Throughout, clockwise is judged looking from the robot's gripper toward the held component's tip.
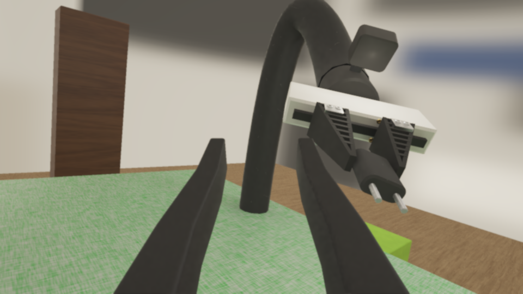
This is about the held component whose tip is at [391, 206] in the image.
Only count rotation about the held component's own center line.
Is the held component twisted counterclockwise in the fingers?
yes
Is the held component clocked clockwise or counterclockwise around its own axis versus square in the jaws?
counterclockwise
